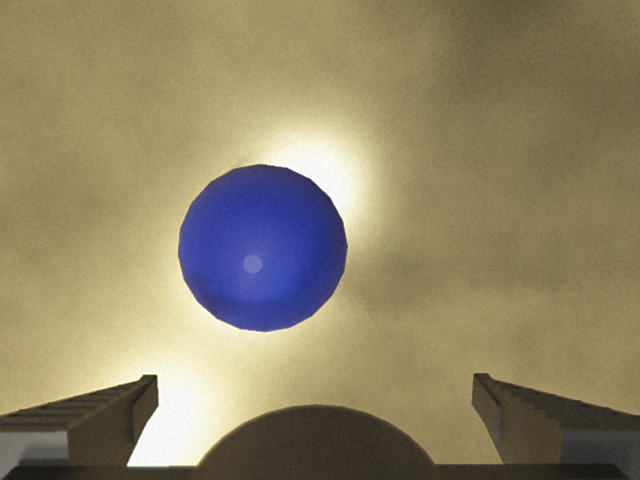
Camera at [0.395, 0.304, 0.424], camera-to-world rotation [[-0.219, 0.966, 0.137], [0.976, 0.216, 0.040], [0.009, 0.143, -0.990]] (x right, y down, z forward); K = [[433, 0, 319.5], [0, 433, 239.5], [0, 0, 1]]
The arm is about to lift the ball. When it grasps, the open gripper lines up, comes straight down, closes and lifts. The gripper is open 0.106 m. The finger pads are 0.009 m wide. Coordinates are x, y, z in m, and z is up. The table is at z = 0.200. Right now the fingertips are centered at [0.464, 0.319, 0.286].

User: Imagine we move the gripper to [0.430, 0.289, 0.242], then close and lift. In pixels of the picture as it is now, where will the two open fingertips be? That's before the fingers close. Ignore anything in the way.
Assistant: [138, 251] and [389, 251]

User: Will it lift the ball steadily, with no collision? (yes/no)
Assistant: yes
